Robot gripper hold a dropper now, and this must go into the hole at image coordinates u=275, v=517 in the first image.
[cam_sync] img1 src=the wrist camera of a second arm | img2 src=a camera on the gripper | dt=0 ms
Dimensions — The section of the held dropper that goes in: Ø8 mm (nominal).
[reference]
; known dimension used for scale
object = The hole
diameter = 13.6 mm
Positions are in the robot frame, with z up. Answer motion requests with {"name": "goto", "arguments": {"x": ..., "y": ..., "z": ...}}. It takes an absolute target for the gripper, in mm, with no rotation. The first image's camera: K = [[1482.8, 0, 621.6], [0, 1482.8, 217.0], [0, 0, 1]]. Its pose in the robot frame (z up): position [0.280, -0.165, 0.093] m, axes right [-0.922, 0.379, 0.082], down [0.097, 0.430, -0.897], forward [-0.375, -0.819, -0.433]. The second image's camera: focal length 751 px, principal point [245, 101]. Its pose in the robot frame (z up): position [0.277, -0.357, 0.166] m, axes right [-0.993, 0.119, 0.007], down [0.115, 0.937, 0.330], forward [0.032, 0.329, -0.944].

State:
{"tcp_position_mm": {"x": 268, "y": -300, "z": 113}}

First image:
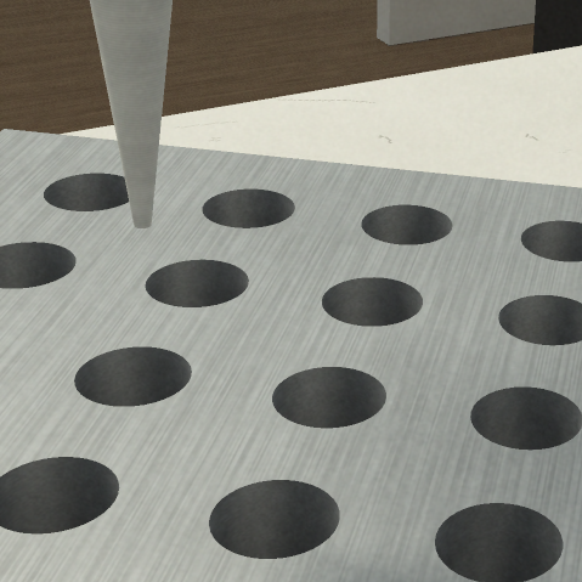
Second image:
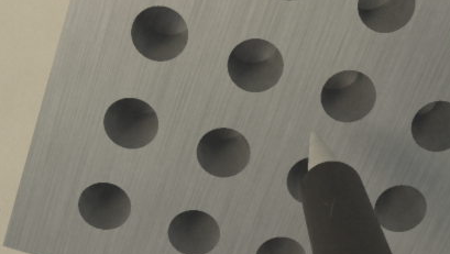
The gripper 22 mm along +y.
{"name": "goto", "arguments": {"x": 268, "y": -278, "z": 113}}
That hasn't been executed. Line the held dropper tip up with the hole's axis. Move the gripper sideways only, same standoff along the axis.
{"name": "goto", "arguments": {"x": 257, "y": -295, "z": 113}}
